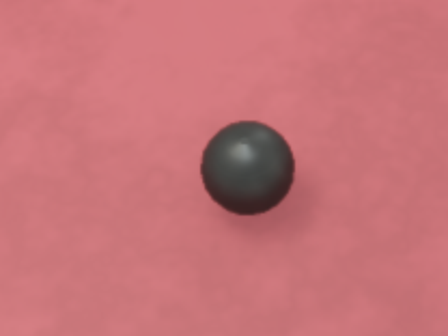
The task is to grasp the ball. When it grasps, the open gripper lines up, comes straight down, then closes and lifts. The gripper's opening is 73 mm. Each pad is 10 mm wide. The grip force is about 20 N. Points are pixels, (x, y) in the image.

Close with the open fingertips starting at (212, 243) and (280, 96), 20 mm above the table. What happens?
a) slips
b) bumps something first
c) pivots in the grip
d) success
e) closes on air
d
